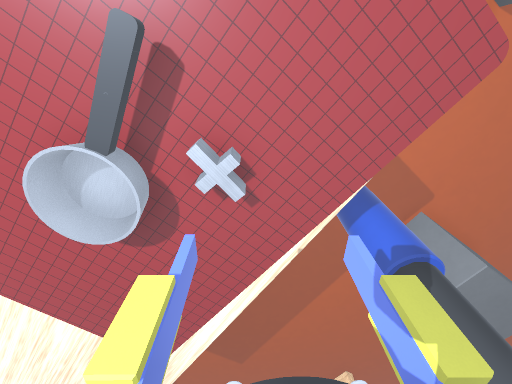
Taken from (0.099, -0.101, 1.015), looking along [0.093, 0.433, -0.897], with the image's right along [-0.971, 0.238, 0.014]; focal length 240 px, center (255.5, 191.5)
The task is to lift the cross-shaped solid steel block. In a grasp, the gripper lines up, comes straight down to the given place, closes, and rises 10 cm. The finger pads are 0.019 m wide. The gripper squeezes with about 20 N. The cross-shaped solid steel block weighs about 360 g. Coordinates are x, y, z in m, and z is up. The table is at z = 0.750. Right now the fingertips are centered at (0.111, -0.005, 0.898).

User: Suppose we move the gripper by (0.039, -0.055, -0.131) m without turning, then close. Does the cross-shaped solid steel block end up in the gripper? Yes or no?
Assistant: No

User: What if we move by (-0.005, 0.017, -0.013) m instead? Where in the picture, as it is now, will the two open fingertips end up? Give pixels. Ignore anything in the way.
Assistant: (215, 253) and (348, 253)

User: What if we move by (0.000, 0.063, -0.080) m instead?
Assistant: (234, 243) and (323, 244)

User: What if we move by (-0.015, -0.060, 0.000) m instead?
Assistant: (182, 148) and (366, 150)

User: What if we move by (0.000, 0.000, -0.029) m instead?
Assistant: (204, 221) and (331, 221)

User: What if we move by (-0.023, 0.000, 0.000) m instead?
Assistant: (232, 239) and (383, 240)

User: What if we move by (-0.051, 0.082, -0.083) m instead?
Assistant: (286, 246) and (372, 247)

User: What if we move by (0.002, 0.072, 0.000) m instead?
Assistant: (227, 323) and (350, 322)

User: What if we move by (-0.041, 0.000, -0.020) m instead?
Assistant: (260, 215) and (396, 216)
